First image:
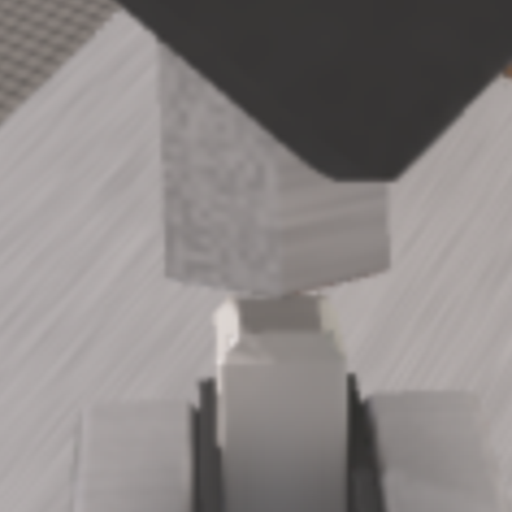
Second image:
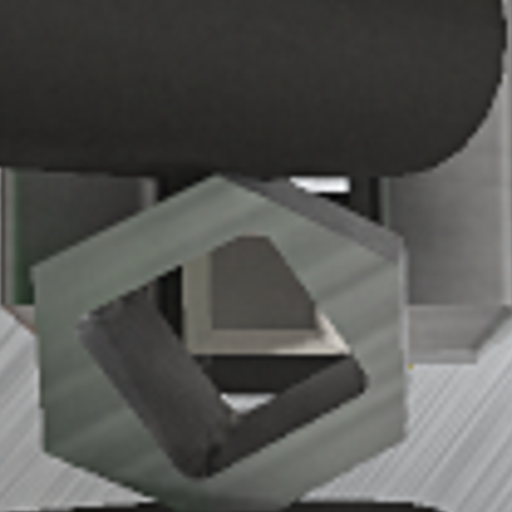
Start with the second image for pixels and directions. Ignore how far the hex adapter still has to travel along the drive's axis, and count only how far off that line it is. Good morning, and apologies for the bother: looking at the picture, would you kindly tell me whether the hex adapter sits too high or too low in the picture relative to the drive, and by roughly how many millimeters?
Too low, by 1.3 mm
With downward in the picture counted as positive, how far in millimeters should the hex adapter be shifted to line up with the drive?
-1.3 mm
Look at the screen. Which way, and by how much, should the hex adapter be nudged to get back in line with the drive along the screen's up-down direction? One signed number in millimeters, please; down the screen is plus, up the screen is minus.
-1.3 mm
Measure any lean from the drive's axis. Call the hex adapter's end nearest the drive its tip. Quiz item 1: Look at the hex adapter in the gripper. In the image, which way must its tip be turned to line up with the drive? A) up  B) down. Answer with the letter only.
B
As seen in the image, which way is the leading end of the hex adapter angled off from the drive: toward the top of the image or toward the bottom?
top
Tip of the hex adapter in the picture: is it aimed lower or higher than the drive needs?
higher
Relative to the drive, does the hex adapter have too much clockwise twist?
No.
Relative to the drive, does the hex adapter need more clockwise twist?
Yes.
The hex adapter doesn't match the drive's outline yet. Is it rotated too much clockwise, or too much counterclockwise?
It's rotated too much counterclockwise.
